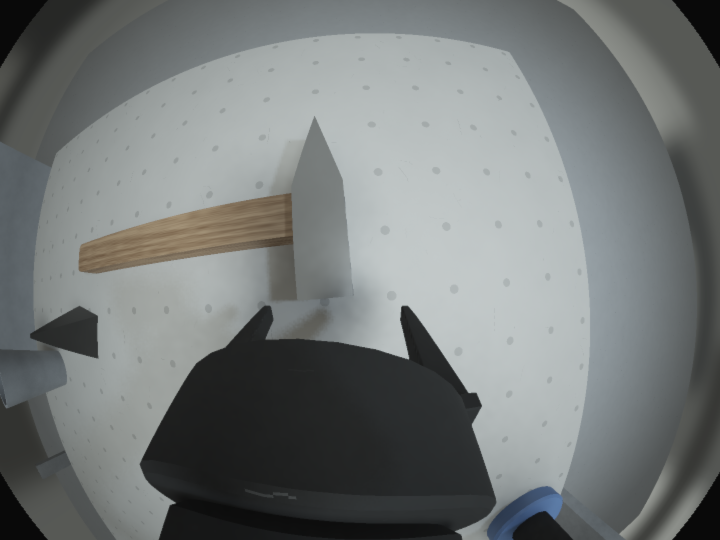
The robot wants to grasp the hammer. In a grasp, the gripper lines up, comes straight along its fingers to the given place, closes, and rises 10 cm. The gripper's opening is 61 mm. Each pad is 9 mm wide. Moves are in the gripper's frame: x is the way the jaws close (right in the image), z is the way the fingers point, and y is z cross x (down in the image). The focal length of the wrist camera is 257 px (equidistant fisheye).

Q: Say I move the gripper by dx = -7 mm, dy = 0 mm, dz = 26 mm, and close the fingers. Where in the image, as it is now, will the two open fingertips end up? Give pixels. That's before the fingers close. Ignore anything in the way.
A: [273, 286] and [380, 286]

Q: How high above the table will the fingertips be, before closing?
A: 28 mm

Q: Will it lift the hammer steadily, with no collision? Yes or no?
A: No

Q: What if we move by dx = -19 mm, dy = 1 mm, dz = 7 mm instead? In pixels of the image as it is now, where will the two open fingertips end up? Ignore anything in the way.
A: [242, 304] and [359, 306]

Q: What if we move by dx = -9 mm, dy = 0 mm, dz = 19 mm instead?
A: [265, 293] and [377, 293]

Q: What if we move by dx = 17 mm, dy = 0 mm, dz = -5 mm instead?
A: [304, 320] and [437, 318]

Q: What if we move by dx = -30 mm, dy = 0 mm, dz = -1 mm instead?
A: [218, 311] and [336, 314]

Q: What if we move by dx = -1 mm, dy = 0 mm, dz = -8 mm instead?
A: [265, 321] and [401, 322]

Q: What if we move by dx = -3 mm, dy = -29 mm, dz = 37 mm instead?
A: [279, 232] and [388, 230]

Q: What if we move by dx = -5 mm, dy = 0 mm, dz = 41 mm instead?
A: [283, 275] and [382, 274]

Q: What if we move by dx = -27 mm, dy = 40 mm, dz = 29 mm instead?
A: [256, 337] and [346, 339]
